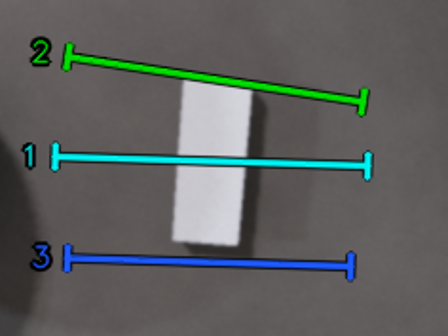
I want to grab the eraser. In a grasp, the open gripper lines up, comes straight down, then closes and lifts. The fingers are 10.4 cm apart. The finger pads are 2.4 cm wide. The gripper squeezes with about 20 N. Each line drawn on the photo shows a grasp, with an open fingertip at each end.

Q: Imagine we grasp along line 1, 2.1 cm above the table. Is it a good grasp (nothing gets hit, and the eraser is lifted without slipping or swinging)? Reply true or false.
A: false
